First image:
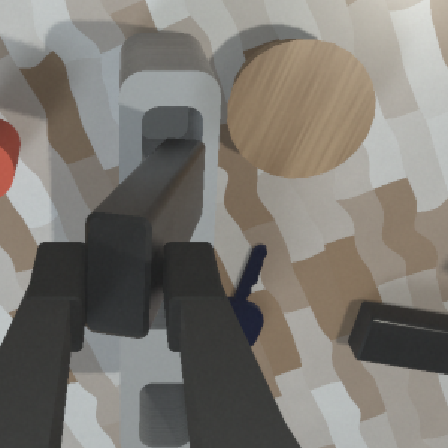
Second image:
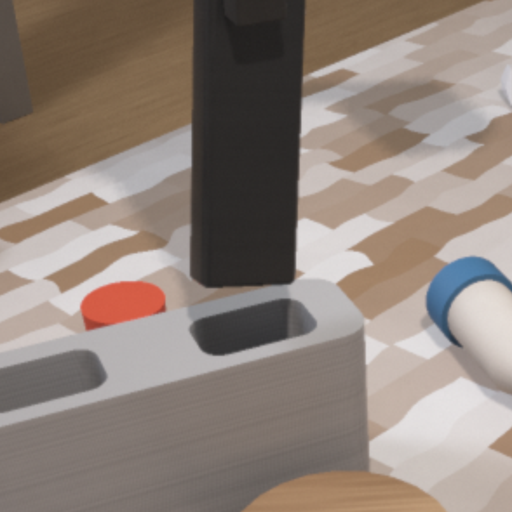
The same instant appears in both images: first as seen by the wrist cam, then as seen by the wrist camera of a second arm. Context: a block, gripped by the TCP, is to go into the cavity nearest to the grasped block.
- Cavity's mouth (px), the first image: (171, 150)
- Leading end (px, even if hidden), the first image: (182, 177)
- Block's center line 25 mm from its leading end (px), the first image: (168, 198)
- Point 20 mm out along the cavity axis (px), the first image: (176, 176)
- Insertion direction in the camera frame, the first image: [0.00, -0.32, 0.95]
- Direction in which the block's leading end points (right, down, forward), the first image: [0.25, -0.11, 0.96]
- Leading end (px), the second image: (242, 281)
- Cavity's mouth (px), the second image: (252, 326)
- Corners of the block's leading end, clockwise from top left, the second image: (192, 278), (277, 275), (293, 284), (205, 288)
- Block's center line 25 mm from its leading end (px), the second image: (244, 184)
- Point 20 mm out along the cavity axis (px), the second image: (246, 260)
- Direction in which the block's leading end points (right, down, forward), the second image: [-0.04, 0.96, 0.27]
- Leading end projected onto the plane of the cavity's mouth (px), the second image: (247, 332)
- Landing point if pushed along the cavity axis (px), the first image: (179, 157)

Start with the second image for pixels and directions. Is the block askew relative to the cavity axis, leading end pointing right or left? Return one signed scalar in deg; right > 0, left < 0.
-7

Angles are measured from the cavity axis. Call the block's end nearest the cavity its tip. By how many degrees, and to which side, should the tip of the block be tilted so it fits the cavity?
7° to the right

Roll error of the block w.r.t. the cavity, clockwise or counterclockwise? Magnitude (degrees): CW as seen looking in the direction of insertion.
0 degrees

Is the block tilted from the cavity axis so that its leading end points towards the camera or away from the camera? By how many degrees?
17 degrees towards

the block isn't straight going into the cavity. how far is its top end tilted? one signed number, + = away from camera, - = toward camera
+17°

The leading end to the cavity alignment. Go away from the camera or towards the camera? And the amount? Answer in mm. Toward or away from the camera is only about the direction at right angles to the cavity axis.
3 mm away

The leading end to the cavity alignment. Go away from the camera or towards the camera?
Away
